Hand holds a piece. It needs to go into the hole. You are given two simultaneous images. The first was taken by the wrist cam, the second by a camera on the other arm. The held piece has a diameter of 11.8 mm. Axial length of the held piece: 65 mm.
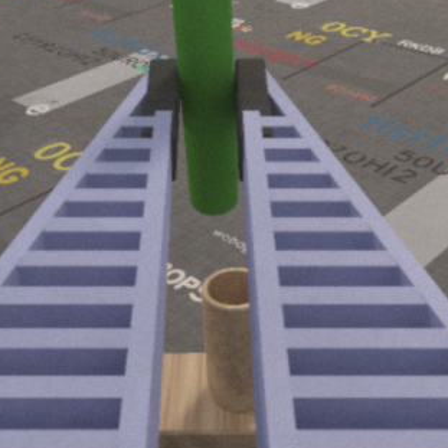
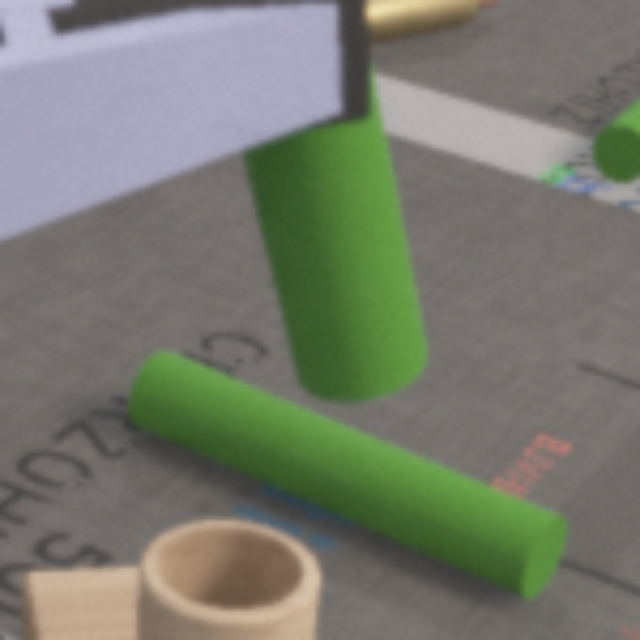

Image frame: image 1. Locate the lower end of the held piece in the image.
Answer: (214, 196)
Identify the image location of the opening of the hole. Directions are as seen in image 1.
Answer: (235, 287)
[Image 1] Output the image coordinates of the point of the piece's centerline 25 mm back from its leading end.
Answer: (209, 120)
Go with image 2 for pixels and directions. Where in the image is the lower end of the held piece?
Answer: (361, 364)
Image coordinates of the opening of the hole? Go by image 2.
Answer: (230, 567)
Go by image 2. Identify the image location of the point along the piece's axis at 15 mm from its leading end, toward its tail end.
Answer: (329, 215)
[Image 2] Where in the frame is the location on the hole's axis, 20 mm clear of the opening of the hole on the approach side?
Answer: (245, 371)
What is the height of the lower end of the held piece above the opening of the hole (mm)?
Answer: 18
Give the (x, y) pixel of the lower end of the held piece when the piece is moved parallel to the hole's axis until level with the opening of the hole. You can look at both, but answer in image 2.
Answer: (342, 535)
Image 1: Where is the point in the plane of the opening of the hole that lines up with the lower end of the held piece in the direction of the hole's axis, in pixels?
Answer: (217, 259)
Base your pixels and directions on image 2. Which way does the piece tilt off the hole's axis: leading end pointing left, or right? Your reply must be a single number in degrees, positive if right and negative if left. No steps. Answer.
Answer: 16.2
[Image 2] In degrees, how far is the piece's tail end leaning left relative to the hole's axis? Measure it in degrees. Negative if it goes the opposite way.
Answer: 16.2
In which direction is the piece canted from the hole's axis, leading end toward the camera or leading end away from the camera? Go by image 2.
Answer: away
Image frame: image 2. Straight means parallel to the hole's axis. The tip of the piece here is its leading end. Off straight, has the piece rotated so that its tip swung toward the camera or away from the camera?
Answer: Away from the camera
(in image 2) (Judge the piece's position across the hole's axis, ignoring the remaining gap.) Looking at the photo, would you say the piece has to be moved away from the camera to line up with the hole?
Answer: No
